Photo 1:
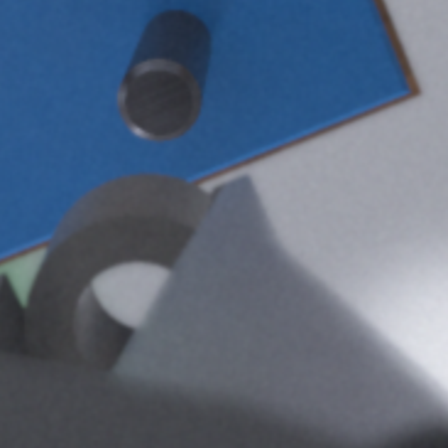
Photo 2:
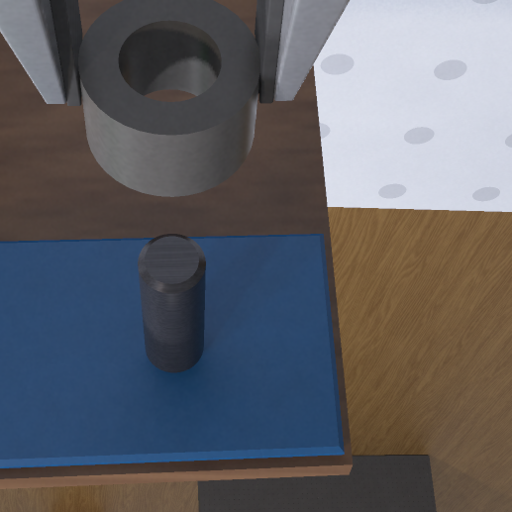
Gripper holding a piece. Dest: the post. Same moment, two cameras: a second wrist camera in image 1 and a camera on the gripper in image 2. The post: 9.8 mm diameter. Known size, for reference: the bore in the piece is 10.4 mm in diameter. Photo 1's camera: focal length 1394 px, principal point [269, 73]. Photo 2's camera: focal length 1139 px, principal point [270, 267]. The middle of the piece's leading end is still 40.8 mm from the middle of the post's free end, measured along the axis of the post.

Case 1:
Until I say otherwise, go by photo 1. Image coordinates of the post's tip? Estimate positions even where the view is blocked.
[158, 102]
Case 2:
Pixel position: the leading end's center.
[150, 273]
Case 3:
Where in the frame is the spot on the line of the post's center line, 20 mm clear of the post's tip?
[143, 153]
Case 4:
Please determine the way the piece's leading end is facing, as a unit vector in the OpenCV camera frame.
[0.00, -0.22, 0.98]
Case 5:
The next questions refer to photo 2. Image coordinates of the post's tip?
[171, 259]
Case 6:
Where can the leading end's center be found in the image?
[170, 127]
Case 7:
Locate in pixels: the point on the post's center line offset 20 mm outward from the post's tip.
[169, 186]
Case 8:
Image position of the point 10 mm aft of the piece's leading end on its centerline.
[170, 70]
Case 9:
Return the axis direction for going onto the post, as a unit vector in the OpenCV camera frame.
[-0.06, 0.46, 0.88]
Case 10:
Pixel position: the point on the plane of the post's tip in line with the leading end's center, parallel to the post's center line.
[175, 292]
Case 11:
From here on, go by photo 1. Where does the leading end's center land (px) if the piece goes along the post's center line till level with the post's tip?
[179, 141]
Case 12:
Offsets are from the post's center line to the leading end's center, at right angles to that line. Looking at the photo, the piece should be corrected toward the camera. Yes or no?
Yes
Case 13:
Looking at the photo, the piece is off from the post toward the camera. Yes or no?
No
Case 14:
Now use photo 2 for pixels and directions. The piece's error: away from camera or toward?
Toward the camera.
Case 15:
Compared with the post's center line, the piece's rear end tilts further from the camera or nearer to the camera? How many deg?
Further, 1°
